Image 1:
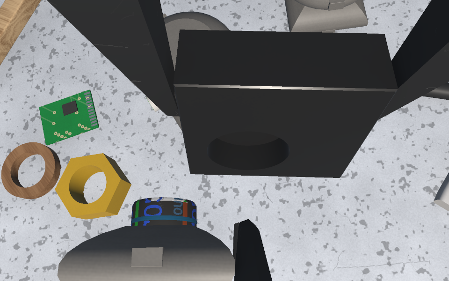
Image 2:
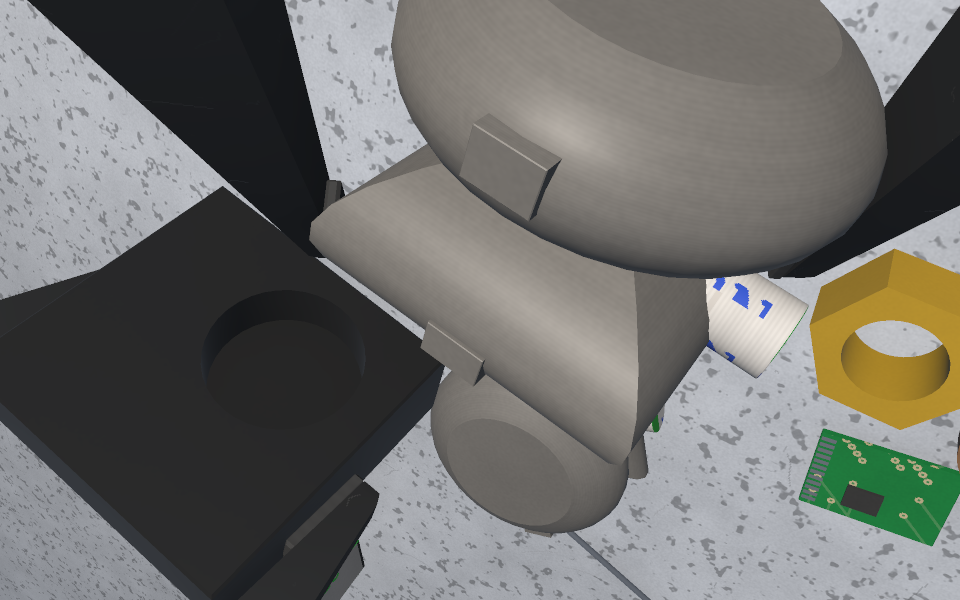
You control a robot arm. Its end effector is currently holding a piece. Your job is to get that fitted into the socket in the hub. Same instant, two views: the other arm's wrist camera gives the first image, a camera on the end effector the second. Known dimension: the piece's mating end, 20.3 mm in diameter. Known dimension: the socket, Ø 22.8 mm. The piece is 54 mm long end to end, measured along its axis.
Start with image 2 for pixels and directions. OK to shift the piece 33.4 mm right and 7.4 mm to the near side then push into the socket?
Not yet. That move goes the wrong way. Tilt the piece's rear end 8° to the near side, pivoting on its tip. Move the piece 33.4 mm left and 7.4 mm to the near side. Then slide it straight in.
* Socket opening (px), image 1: [248, 152]
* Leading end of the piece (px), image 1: [165, 203]
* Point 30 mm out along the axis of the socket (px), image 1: [248, 265]
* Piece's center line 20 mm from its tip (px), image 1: [162, 270]
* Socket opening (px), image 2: [284, 356]
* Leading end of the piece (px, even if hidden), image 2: [529, 334]
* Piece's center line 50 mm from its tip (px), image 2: [664, 18]
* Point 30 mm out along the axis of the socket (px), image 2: [281, 222]
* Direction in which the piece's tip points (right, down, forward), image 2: [-0.23, 0.66, 0.72]
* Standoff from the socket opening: 7.1 mm
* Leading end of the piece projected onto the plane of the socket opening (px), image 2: [518, 359]
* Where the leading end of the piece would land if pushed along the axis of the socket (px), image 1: [167, 183]
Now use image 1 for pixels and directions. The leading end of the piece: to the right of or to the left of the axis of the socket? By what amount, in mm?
Left, 23.6 mm
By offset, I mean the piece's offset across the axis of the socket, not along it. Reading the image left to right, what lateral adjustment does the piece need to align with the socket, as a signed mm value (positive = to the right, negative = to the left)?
+23.6 mm
